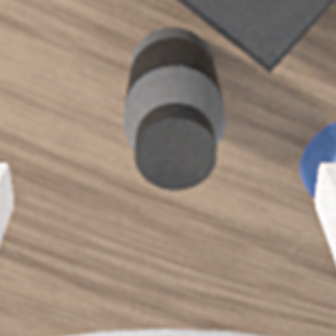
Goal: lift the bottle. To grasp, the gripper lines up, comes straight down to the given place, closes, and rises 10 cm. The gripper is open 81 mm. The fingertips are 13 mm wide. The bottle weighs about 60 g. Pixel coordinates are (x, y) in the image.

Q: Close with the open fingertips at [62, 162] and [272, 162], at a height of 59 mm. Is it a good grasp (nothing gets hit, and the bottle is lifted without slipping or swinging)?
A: No.
